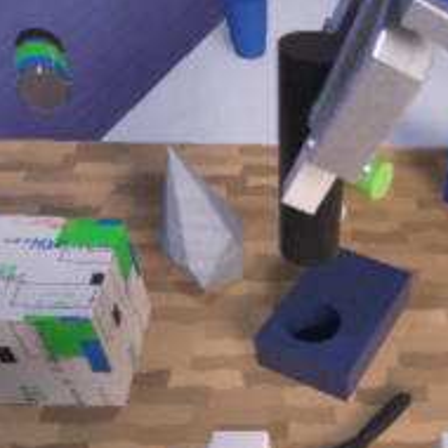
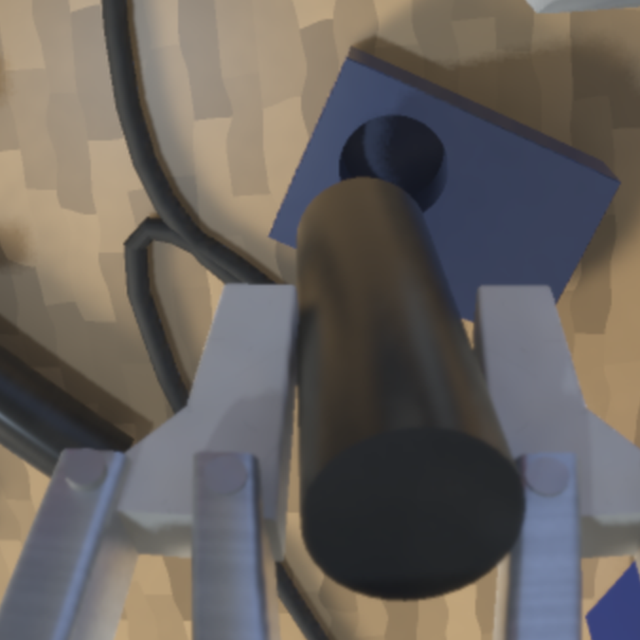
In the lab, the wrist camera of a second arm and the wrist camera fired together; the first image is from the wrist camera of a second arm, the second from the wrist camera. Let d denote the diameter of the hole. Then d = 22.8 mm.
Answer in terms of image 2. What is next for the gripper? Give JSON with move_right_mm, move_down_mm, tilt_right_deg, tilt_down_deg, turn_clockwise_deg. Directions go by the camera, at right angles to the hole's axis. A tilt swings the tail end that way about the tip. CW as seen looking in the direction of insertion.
{"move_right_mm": 5.2, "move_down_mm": 0.2, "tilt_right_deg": -5, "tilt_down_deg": -3, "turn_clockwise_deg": 0}
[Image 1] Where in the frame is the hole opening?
[313, 321]
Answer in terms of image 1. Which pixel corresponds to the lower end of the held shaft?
[308, 247]
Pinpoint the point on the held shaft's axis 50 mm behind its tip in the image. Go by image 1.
[313, 112]
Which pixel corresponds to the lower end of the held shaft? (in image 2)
[362, 240]
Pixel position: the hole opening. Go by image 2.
[393, 168]
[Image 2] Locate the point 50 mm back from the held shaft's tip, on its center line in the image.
[393, 409]
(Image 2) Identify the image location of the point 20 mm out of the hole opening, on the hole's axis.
[394, 196]
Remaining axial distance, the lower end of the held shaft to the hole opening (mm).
45.3 mm
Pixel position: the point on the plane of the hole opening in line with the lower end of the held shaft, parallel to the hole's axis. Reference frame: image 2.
[368, 167]
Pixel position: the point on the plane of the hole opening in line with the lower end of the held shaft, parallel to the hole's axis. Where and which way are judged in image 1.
[312, 331]
